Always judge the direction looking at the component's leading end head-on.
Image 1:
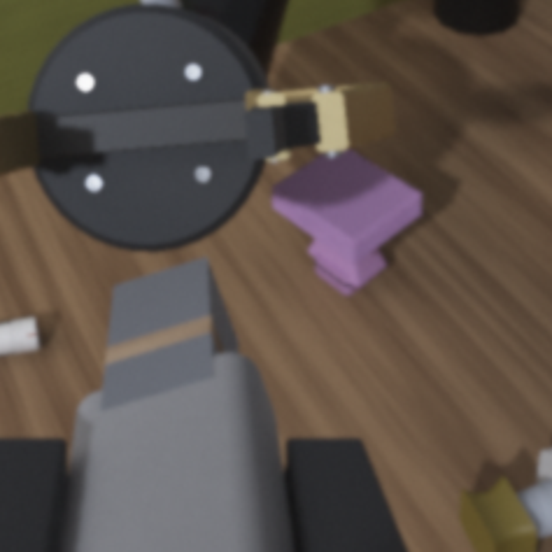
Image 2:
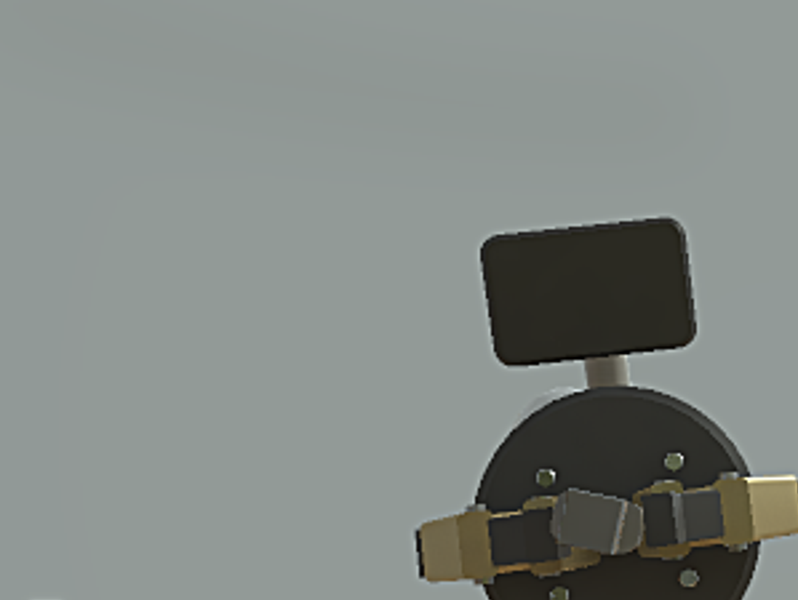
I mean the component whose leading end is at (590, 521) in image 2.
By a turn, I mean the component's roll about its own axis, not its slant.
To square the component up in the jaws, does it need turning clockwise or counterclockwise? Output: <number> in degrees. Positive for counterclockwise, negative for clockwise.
19
